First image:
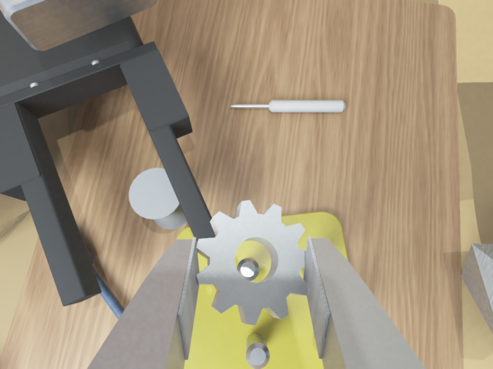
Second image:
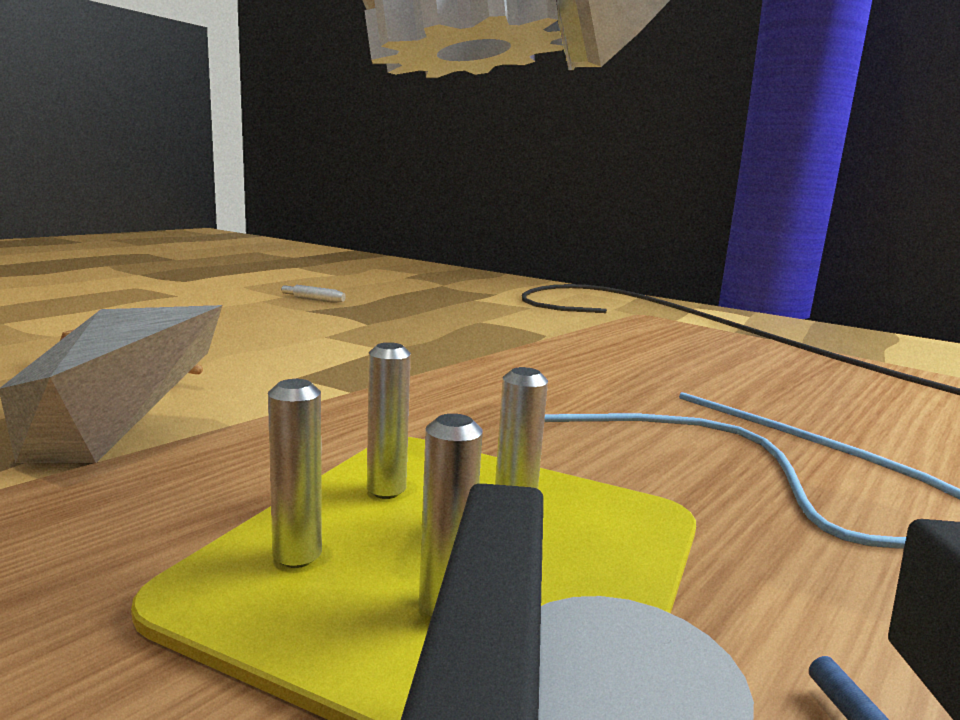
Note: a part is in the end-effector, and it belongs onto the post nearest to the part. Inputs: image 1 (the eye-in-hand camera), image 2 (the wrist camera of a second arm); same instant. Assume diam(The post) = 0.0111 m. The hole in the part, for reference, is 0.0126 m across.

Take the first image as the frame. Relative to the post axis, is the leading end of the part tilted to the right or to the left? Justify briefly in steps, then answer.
Leading end at (250, 261)
10 mm back along its center line: (258, 258)
If it were straight, that would be at (251, 258)
The difference has a component of 7.6 px to the right
At about 3.66 px/mm, that's 7.6 / 3.66 = 2.1 mm
Its rear end leans asin(2.1 / 10) = 12° that way, so its leading end points to the left
=> Left
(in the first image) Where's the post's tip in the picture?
(248, 269)
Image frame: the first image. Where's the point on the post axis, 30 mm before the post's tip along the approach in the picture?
(248, 265)
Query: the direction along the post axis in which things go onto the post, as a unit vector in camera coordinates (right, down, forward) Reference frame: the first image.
[0.00, 0.28, 0.96]
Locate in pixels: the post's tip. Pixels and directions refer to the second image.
(454, 419)
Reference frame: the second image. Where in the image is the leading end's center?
(473, 50)
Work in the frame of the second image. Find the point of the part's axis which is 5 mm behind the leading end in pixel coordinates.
(470, 18)
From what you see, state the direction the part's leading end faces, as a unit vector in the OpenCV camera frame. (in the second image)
[0.12, 0.98, 0.18]
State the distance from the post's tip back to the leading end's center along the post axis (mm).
65.9
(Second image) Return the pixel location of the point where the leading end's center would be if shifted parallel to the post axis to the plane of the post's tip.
(454, 417)
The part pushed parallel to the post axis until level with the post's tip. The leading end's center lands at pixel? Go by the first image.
(249, 271)
